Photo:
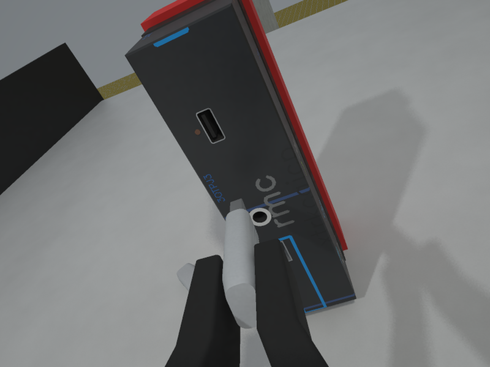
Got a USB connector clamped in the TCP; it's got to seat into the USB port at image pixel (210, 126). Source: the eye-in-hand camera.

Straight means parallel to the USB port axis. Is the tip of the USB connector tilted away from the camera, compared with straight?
Yes
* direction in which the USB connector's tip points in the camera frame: [-0.03, -0.31, 0.95]
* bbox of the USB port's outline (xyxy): [196, 108, 224, 143]
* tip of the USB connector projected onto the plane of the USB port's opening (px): (242, 187)
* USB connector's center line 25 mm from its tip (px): (243, 246)
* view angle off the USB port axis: 26 degrees
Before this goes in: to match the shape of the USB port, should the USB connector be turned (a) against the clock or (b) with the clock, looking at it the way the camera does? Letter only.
a
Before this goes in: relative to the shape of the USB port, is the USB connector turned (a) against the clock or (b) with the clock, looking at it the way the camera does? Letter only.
b
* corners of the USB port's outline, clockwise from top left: (196, 114), (209, 108), (224, 138), (212, 143)
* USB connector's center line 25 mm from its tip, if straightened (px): (241, 265)
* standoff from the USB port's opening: 17.3 mm
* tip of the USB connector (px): (241, 214)
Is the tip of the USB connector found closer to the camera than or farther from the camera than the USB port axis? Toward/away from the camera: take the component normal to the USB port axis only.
farther
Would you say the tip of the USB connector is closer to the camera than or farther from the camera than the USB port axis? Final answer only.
farther
